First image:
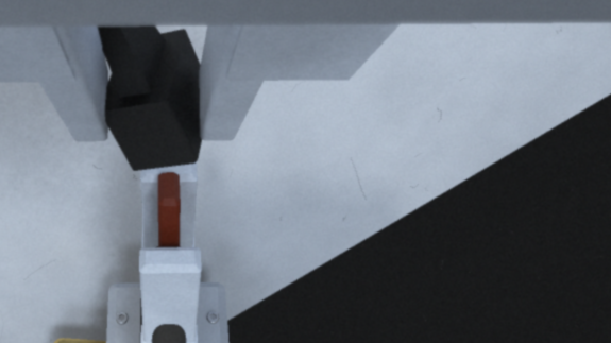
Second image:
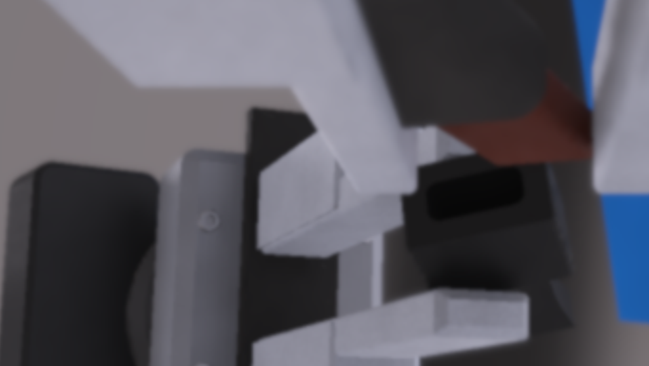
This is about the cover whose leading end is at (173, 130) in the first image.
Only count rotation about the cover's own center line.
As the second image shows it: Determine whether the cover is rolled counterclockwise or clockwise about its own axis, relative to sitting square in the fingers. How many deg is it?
12 degrees counterclockwise
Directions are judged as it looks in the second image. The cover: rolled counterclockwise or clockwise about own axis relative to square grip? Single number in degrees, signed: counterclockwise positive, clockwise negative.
12
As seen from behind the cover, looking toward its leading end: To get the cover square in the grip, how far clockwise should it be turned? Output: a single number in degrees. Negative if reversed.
-12
